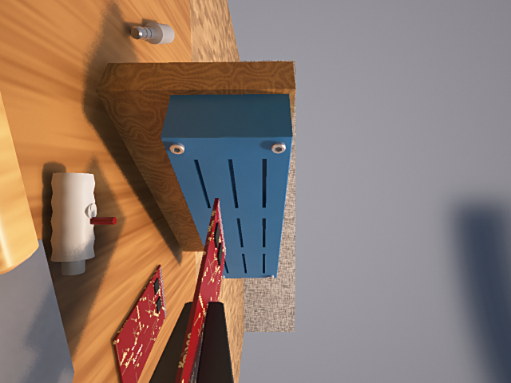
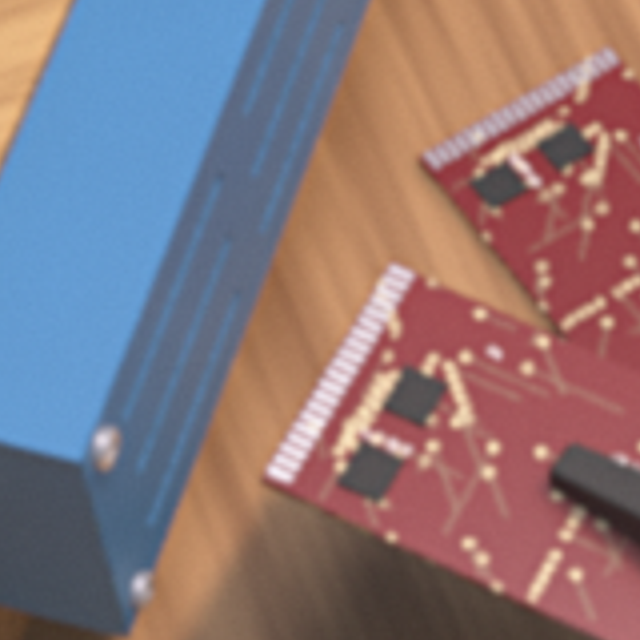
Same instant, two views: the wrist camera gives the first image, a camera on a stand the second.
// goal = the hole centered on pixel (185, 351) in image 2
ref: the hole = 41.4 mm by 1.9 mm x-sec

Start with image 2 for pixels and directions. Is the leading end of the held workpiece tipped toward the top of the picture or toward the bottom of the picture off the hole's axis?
up
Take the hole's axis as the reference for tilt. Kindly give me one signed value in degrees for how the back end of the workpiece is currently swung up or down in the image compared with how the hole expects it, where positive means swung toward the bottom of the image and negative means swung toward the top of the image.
+10°
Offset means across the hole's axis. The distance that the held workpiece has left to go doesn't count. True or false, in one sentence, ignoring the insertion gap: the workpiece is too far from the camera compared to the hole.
True, it is too far from the camera.
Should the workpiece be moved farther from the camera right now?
No
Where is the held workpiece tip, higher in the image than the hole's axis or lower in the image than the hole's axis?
higher
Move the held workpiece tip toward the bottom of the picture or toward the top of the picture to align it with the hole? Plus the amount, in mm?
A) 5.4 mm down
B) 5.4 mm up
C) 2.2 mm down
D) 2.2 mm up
C
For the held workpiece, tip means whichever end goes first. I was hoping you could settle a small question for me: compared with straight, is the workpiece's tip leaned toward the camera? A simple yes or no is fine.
No
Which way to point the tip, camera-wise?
Toward the camera.
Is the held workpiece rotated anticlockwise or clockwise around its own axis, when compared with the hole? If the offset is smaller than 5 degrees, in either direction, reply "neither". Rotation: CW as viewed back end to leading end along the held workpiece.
neither
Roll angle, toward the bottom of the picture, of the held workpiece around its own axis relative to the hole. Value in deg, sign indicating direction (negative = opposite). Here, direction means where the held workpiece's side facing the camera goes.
-1
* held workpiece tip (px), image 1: (221, 227)
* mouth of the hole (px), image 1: (233, 186)
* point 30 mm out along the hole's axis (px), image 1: (230, 243)
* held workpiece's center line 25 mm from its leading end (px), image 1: (212, 276)
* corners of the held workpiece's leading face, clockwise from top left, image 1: (215, 197), (218, 197), (226, 251), (222, 251)
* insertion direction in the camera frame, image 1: [0.00, -0.83, 0.56]
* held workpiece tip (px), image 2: (326, 370)
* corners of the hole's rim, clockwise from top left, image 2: (229, 231), (231, 239), (139, 476), (137, 469)
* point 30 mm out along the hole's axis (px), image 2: (384, 400)
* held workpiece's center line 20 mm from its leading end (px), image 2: (449, 426)
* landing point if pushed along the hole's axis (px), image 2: (201, 339)
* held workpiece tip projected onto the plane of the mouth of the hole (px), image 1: (223, 192)
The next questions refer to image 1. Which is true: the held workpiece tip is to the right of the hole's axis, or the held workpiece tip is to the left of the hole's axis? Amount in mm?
4.7 mm left
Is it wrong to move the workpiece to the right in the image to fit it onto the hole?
No
